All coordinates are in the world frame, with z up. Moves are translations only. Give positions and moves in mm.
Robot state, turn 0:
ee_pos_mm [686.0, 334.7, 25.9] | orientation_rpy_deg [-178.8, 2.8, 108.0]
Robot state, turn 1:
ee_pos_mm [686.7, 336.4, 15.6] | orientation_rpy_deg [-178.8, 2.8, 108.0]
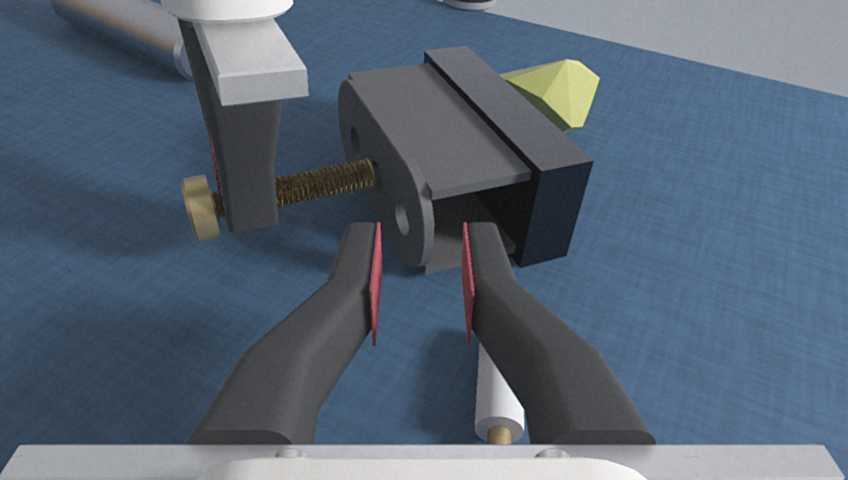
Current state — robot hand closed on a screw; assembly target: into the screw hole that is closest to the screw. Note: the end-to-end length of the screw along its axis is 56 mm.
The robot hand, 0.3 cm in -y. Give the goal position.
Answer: [686.7, 333.4, 15.6]
